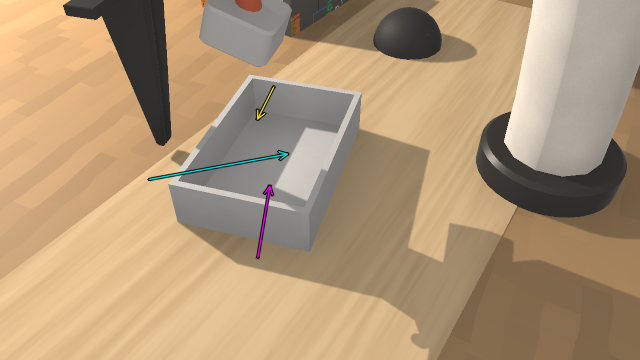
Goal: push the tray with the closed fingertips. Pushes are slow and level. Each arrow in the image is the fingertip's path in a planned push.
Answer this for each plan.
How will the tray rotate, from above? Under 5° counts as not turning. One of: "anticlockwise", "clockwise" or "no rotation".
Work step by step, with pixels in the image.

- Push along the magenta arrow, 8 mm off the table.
Center of mass: (276, 158)
Path: (257, 257) to (269, 186)
Looking along the push, its line passes 2 mm left of the center of mass.
That leaves almost no lever to turn it.
Answer: no rotation
